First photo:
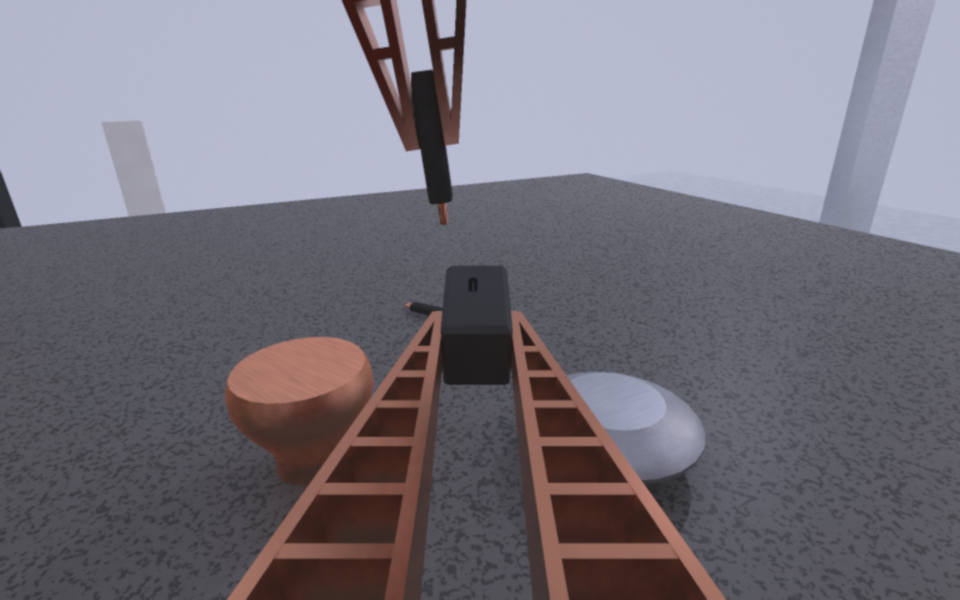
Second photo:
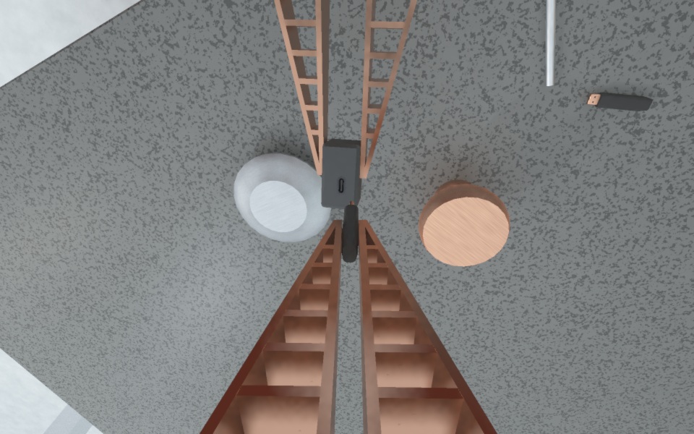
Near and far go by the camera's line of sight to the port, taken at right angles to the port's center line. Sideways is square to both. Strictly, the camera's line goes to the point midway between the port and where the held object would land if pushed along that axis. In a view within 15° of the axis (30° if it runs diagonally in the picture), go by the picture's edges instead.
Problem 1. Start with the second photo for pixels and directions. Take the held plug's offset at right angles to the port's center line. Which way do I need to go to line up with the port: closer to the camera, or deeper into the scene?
Closer to the camera.
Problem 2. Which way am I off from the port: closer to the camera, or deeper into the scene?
Deeper into the scene.
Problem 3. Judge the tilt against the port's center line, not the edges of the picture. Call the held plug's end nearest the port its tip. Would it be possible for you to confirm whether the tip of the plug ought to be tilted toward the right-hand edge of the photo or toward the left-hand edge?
It ought to be tilted toward the right-hand edge.
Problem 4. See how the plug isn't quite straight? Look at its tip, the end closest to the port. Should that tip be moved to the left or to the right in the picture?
Right
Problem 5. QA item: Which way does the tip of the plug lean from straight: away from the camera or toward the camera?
The tip leans 5° toward the camera.
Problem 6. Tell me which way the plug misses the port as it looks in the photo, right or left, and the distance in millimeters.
Right, 11.0 millimeters
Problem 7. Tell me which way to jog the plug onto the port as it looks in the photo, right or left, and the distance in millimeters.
Left, 11.0 millimeters
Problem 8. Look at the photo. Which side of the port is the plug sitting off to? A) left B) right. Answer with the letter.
B
